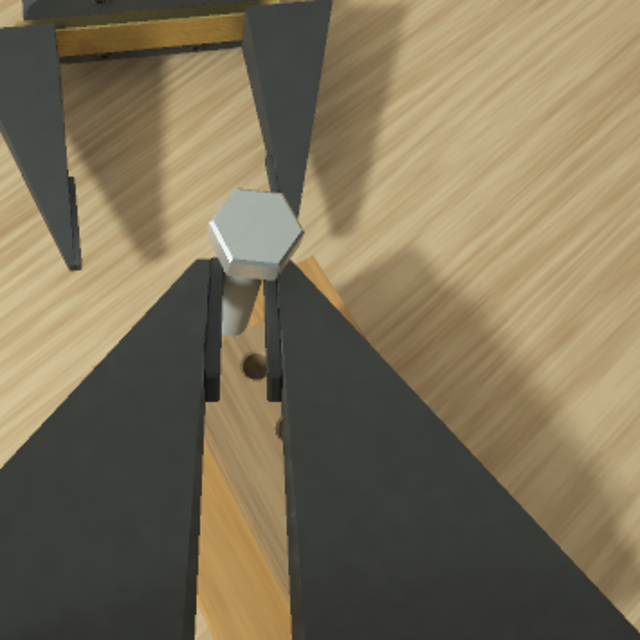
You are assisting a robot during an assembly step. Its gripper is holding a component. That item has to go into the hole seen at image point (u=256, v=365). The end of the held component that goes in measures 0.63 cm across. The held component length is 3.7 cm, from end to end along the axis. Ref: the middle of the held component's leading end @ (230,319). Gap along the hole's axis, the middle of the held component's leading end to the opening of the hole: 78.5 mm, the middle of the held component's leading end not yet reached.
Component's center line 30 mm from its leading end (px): (252,245)
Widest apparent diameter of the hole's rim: 27 px
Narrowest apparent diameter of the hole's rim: 26 px
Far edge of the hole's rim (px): (256,352)
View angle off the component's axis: 23°
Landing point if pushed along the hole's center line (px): (238,449)

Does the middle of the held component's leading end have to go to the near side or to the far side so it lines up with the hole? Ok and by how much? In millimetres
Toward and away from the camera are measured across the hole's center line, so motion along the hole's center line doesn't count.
Far side, 21 mm

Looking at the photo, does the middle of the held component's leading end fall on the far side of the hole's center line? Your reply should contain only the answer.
No
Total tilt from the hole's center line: 8°
